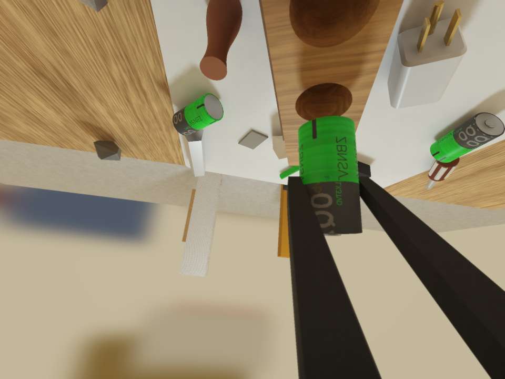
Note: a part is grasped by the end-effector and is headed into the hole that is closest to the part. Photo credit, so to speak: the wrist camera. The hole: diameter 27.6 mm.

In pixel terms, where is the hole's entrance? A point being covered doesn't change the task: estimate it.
(322, 104)

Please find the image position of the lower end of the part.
(325, 128)

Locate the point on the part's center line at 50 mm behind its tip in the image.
(330, 232)

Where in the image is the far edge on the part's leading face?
(325, 137)

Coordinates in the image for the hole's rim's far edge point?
(323, 121)

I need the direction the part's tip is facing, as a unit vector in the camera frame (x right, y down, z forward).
[0.00, -0.99, 0.14]

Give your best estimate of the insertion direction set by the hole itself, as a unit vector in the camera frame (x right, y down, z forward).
[0.10, -0.94, 0.33]

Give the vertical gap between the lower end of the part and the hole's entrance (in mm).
14.2 mm

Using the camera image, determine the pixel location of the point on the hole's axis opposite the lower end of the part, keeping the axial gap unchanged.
(323, 128)

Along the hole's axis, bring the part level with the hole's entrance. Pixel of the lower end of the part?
(324, 104)

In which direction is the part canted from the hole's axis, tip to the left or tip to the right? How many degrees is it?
Left, 1 degree

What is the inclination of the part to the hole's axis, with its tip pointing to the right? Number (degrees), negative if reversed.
-1

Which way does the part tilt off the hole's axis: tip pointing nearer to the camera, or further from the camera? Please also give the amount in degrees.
Nearer, 12 degrees

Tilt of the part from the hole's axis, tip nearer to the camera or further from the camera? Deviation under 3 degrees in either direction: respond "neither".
Nearer

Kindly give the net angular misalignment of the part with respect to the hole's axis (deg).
12 degrees
